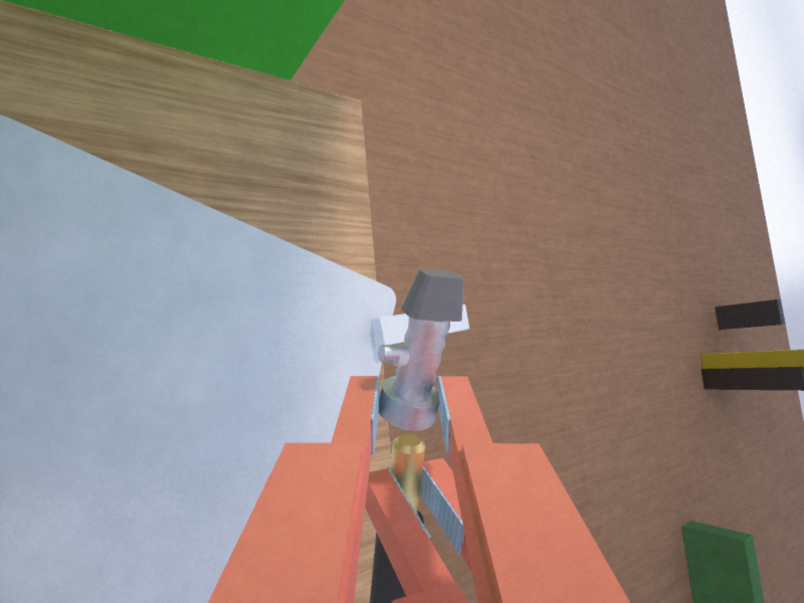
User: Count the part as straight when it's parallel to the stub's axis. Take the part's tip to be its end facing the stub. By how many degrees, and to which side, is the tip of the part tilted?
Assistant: 7° to the left
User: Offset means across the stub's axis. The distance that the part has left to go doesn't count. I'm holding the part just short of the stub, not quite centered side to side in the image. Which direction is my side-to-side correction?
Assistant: Rightward.
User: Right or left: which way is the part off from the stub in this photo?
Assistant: It's off to the left.
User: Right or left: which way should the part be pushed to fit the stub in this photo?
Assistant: It should be pushed to the right.
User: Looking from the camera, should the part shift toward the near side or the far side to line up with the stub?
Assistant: Far side
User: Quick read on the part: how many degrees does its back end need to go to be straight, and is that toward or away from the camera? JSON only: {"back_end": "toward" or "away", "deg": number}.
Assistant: {"back_end": "away", "deg": 3}
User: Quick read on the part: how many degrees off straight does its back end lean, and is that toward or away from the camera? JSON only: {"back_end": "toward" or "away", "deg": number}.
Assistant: {"back_end": "toward", "deg": 3}
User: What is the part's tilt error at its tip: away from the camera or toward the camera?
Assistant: The tip is off by 3° away from the camera.
